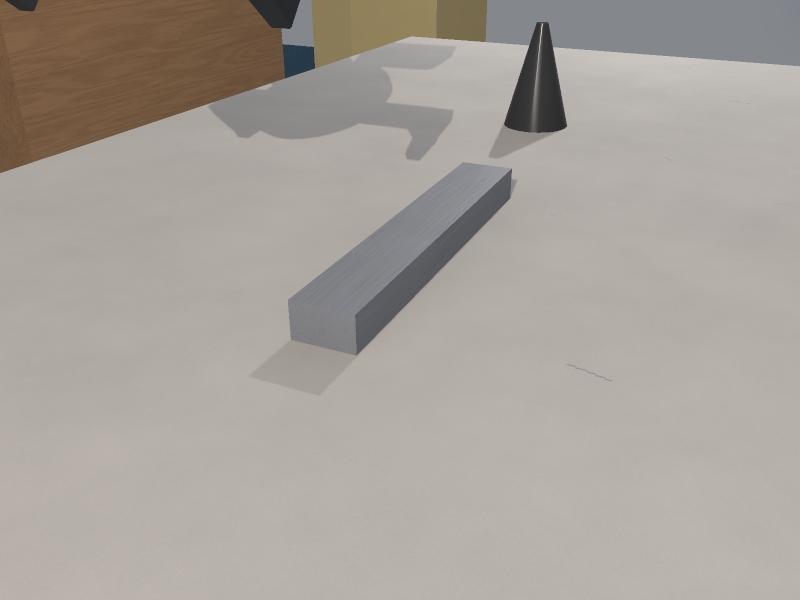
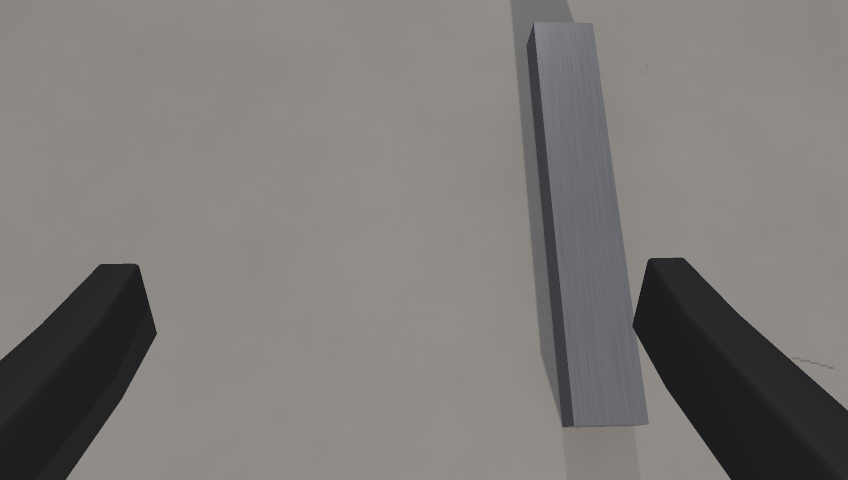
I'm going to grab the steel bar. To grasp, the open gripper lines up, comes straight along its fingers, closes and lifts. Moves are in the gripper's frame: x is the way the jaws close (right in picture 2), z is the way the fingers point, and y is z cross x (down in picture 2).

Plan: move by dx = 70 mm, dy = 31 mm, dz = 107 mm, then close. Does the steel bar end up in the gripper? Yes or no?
Yes

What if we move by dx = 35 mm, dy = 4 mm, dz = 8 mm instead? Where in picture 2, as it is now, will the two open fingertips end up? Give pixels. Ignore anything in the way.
(336, 291) and (780, 286)
